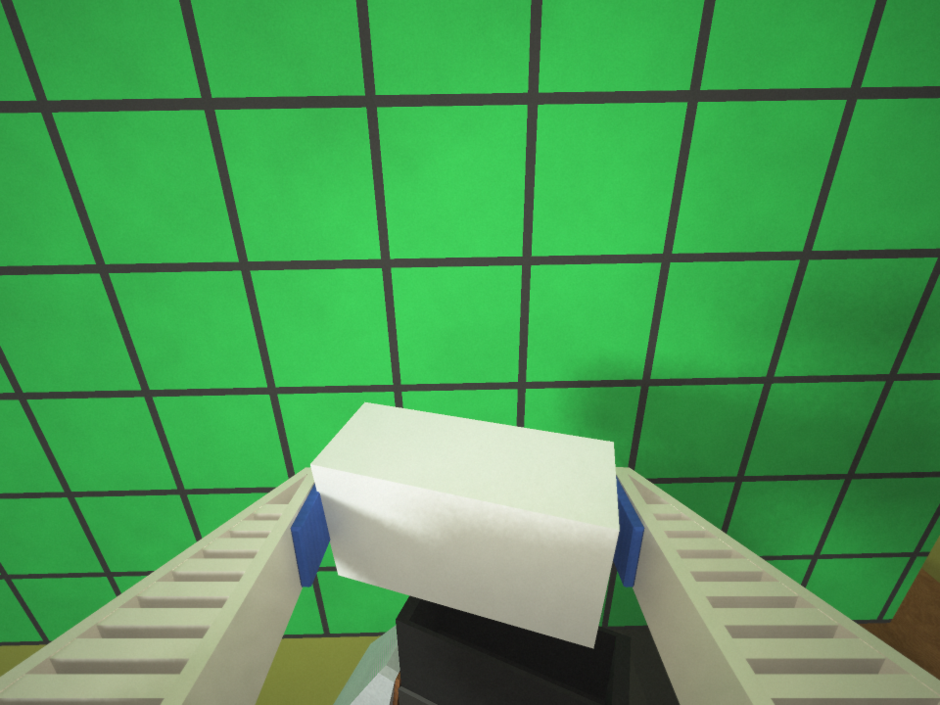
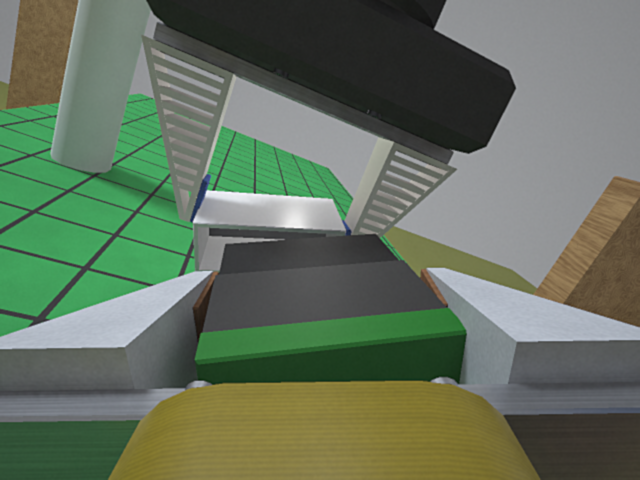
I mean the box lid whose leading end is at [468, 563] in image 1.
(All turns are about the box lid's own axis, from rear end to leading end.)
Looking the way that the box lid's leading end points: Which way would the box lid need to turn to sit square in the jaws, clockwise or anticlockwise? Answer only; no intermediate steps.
anticlockwise
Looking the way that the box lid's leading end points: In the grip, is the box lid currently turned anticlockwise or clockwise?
clockwise
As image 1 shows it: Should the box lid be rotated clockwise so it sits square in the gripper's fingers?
no
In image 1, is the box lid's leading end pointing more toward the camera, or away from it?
away
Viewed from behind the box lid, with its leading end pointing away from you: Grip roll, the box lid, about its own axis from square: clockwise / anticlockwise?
clockwise
